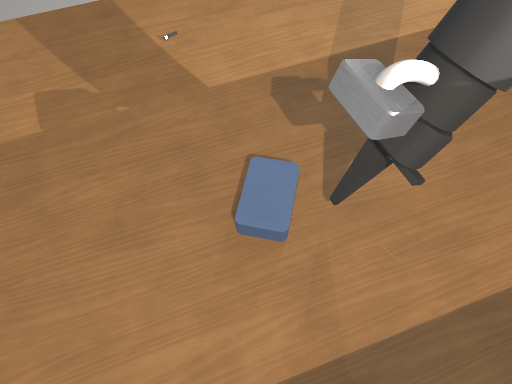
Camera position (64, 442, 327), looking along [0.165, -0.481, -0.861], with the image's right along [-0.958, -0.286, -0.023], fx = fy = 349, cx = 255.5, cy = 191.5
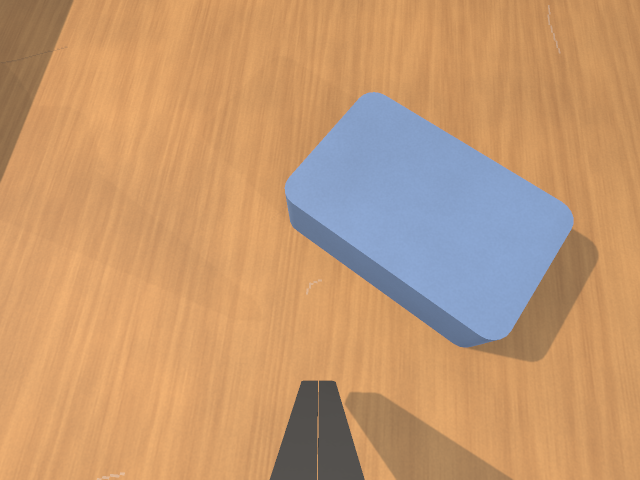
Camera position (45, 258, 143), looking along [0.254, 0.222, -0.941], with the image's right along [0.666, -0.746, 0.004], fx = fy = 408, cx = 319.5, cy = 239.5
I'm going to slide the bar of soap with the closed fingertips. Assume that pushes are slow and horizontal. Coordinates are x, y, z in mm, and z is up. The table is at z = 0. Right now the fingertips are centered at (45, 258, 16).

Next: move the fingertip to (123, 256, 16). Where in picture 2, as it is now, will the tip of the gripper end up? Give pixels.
(475, 209)

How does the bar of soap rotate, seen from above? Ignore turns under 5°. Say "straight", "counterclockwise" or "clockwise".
counterclockwise

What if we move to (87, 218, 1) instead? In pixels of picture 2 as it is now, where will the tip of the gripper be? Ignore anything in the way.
(493, 370)

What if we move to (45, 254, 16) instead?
(328, 395)
